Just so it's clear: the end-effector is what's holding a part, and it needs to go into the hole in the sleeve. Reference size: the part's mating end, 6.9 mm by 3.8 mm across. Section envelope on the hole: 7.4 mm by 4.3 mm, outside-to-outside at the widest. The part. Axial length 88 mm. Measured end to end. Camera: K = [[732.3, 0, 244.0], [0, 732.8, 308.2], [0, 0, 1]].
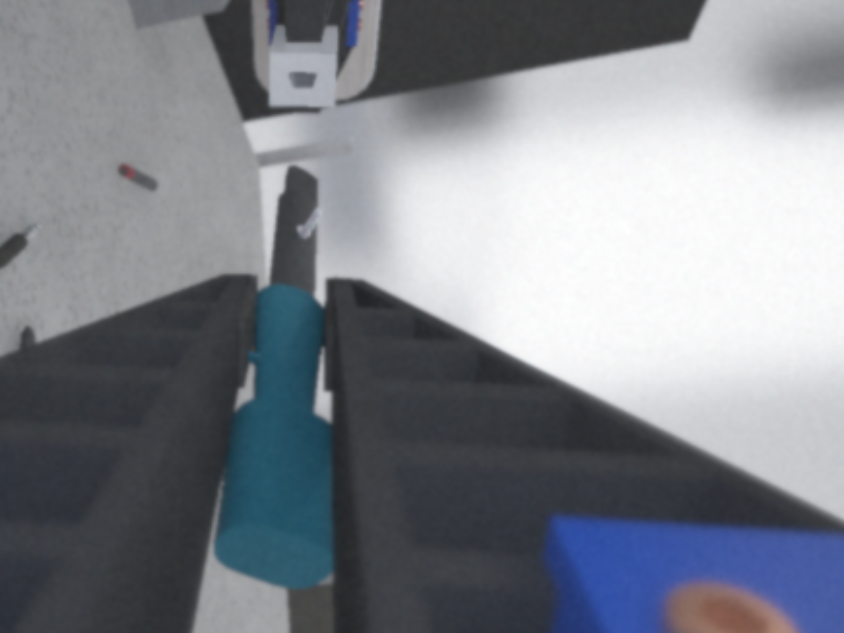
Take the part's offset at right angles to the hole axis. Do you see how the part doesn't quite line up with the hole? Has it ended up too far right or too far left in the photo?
It's ended up too far right.
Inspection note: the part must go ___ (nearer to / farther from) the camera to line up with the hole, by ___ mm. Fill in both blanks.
Farther from, 1.1 mm
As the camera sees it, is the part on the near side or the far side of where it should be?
the near side
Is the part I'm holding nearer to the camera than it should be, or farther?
It's nearer than it should be.
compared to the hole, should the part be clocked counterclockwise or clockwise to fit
counterclockwise
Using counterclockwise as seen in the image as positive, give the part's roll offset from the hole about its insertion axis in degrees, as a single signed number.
-28
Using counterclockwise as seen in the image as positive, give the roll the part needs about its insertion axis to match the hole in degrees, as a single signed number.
28
